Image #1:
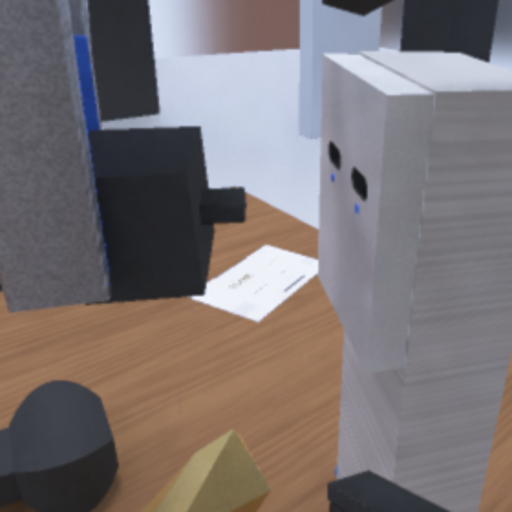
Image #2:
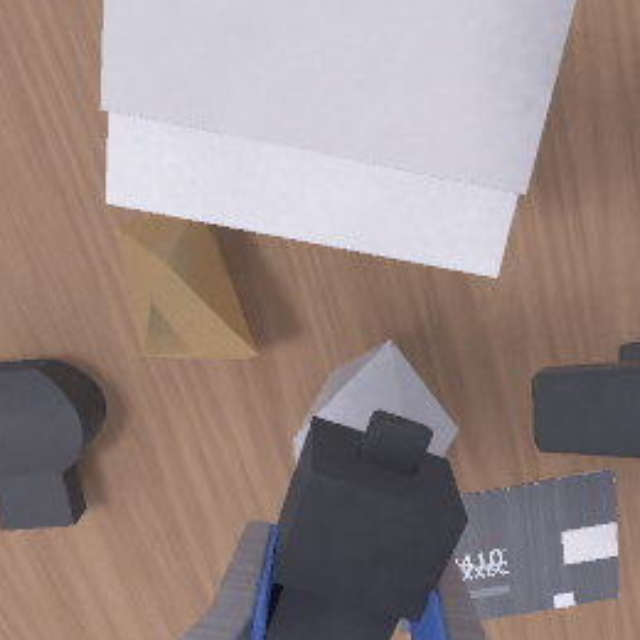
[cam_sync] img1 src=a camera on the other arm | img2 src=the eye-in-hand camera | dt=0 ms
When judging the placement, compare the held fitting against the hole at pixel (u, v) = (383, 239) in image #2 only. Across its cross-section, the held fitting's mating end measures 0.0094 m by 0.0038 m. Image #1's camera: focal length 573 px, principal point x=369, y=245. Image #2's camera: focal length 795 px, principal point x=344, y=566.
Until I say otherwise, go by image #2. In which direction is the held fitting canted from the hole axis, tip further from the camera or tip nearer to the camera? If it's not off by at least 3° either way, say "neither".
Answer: neither
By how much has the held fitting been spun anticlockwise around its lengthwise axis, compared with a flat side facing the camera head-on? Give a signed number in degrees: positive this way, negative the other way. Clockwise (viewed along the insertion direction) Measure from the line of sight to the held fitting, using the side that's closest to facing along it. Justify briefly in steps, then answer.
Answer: Across its tip, its midline runs from x=375, y=412 to x=432, y=430
Square to the camera, that would run from x=375, y=409 to x=432, y=433
So it's rolled about 12° clockwise
Answer: -12
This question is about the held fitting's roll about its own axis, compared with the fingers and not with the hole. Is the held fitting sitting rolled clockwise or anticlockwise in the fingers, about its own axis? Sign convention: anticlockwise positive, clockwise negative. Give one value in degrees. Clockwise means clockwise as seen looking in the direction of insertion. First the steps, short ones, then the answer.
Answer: Across its tip, its midline runs from x=375, y=412 to x=432, y=430
Square in the fingers, that would run from x=374, y=411 to x=432, y=431
So it's rolled about 2° clockwise
Answer: -2
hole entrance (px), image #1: x=359, y=183
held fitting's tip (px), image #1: x=245, y=204
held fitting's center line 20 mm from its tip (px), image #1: x=122, y=211
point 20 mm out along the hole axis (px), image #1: x=256, y=189
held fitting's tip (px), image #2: x=403, y=421
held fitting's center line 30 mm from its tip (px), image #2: x=335, y=589
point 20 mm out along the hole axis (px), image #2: x=355, y=390
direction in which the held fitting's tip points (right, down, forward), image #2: [0.33, -0.81, -0.48]
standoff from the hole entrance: 23.0 mm
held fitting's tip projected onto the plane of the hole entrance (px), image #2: x=441, y=251
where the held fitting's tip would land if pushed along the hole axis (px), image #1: x=371, y=195
